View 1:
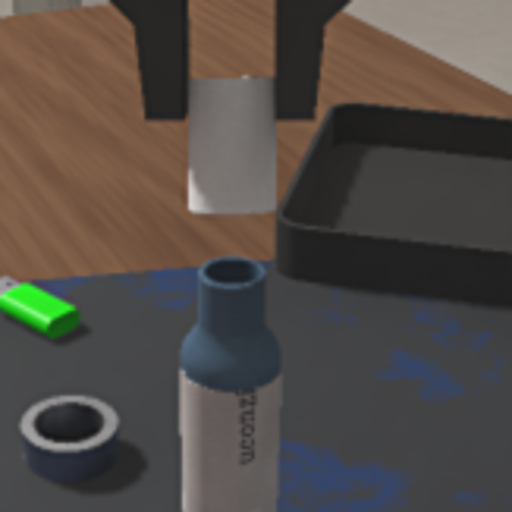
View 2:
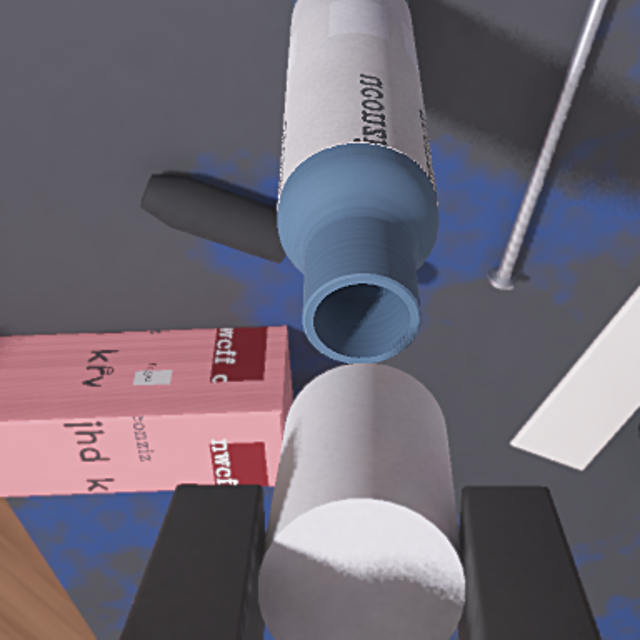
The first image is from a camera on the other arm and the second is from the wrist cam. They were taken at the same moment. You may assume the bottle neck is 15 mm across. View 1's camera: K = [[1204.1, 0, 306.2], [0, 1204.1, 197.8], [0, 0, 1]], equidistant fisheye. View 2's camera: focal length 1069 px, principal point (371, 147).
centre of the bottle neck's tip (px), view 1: (232, 271)
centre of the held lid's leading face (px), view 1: (232, 209)
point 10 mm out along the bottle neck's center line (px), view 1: (232, 230)
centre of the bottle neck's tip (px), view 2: (362, 321)
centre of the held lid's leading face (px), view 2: (365, 436)
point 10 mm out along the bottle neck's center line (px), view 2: (364, 378)
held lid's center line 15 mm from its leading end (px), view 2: (363, 510)
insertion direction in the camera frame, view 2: [-0.03, -0.53, 0.85]
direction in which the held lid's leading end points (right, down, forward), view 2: [0.01, -0.23, 0.97]
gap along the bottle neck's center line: 16.3 mm
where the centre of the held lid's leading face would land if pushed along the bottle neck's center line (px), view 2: (362, 339)
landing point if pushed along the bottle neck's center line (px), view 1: (231, 277)
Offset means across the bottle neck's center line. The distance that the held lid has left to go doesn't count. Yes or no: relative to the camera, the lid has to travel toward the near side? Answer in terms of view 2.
Yes
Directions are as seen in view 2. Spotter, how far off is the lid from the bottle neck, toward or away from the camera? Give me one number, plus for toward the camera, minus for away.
-3.0 mm
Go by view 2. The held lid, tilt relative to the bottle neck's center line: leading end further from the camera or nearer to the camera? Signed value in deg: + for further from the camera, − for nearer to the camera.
+19
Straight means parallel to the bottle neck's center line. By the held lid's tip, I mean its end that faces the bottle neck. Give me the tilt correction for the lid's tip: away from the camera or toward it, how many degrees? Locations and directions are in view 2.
Toward the camera, 19°
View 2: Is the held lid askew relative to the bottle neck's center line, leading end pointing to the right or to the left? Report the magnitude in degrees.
right, 2°
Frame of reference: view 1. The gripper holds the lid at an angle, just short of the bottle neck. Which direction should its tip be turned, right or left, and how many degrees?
Left, 2 degrees
